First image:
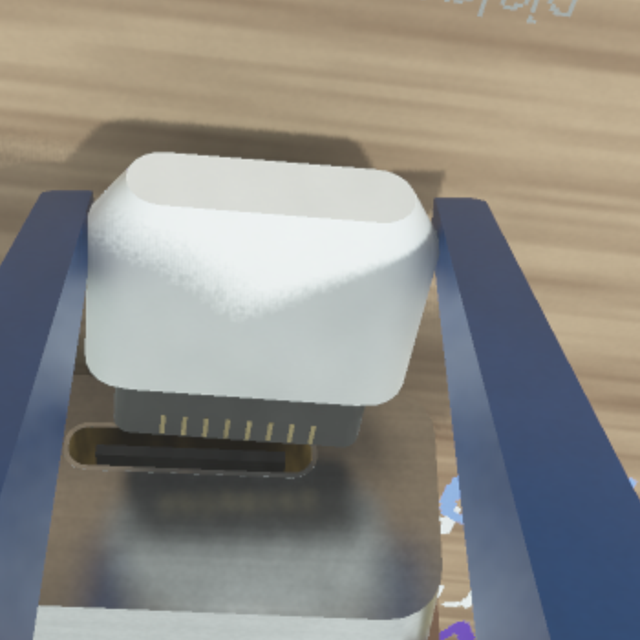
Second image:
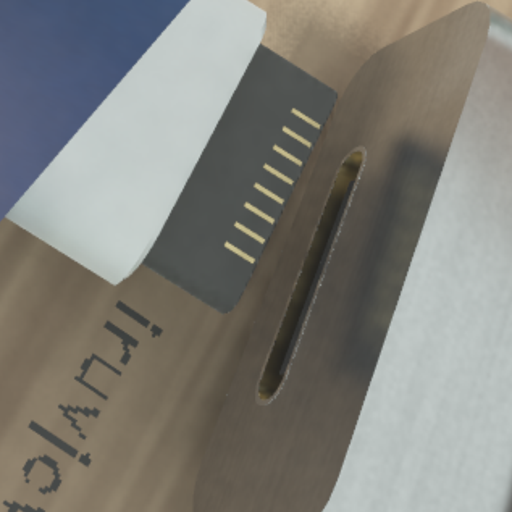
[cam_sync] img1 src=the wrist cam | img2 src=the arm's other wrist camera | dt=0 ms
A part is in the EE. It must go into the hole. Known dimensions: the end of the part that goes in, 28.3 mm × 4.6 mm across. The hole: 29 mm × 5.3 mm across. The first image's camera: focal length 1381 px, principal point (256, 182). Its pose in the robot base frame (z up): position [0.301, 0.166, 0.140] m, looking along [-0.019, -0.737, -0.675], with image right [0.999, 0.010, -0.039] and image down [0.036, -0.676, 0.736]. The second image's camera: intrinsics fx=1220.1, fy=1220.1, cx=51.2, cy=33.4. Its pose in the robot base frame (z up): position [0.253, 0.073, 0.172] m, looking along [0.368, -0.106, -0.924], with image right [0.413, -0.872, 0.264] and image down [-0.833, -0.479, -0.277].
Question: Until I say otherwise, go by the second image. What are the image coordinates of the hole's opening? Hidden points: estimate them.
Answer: (312, 270)
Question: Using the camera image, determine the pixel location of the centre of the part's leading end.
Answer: (282, 199)
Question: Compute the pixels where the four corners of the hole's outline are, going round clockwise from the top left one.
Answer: (344, 157), (367, 148), (276, 398), (253, 398)
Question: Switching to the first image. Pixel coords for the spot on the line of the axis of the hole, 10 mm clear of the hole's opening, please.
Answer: (188, 402)
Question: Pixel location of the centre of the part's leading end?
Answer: (236, 424)
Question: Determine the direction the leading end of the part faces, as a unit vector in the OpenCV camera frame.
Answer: [-0.10, 0.71, 0.70]
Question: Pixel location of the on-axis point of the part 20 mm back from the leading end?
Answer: (252, 313)
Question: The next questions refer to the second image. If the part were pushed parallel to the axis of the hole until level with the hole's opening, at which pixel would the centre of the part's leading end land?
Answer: (328, 224)
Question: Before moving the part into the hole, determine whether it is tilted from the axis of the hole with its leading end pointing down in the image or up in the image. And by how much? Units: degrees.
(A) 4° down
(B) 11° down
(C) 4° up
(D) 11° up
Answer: A
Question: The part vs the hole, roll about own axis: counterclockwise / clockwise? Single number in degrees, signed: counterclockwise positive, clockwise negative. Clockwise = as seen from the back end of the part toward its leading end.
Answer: +1
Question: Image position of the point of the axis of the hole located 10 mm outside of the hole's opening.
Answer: (231, 227)
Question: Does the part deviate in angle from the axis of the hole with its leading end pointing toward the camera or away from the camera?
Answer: toward
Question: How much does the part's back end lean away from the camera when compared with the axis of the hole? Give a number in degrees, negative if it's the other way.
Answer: +5
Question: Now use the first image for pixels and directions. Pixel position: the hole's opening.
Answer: (190, 449)
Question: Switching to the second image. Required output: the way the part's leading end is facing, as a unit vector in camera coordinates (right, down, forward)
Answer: [0.85, 0.53, 0.02]
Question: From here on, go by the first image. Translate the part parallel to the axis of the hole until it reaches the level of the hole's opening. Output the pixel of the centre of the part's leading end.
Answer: (236, 451)
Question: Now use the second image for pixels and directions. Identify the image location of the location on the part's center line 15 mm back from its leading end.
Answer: (164, 125)
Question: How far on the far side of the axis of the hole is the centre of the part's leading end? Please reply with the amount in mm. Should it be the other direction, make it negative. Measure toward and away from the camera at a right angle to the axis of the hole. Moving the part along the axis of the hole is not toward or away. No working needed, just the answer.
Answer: +1.8
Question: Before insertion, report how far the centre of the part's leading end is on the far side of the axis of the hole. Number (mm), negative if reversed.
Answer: +1.8
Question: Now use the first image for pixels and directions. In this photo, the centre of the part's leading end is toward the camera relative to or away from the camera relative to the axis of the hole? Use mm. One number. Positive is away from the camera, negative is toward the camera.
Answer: -0.4
